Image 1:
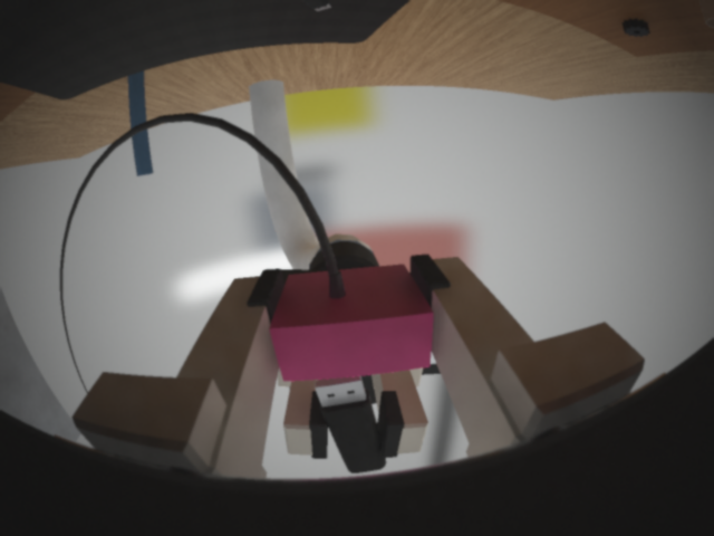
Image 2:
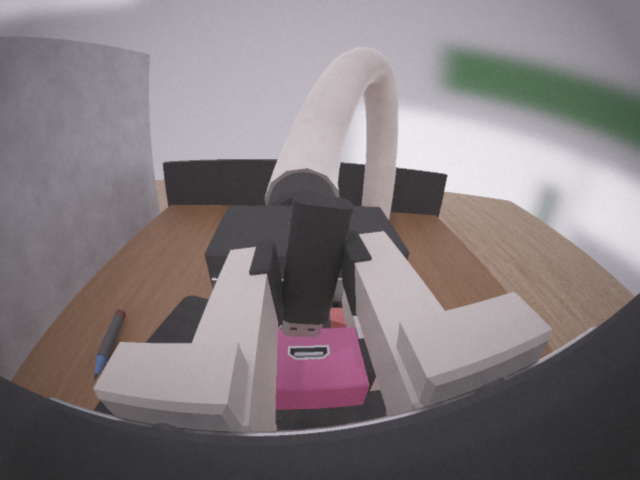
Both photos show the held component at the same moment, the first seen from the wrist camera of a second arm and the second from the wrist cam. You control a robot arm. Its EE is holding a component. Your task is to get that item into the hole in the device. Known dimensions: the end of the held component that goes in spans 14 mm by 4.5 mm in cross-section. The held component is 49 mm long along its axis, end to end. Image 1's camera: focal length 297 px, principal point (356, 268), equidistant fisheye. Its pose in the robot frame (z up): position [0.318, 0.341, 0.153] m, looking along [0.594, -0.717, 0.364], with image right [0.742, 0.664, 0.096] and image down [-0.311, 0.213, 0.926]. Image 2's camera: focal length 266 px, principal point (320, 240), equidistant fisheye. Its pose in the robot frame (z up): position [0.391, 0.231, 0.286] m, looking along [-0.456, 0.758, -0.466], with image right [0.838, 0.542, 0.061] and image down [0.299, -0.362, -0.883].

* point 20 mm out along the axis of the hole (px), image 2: (309, 316)
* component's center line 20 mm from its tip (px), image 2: (308, 289)
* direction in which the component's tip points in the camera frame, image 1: [-0.20, -0.92, -0.35]
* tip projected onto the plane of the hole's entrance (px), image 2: (301, 353)
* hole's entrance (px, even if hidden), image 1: (343, 346)
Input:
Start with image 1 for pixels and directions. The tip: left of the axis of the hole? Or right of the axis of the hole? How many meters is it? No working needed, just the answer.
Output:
left, 0.0030 m
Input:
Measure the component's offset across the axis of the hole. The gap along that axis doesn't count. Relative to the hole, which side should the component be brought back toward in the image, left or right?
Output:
Right
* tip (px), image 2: (300, 332)
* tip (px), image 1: (337, 379)
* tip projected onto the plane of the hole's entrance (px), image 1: (332, 346)
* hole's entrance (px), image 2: (308, 352)
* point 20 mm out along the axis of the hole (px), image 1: (350, 396)
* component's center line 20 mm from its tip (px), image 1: (351, 420)
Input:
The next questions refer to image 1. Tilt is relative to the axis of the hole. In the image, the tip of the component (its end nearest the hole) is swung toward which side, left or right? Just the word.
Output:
left
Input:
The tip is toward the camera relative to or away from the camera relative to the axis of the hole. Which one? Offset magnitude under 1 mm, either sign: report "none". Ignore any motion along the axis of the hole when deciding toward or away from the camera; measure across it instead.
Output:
none
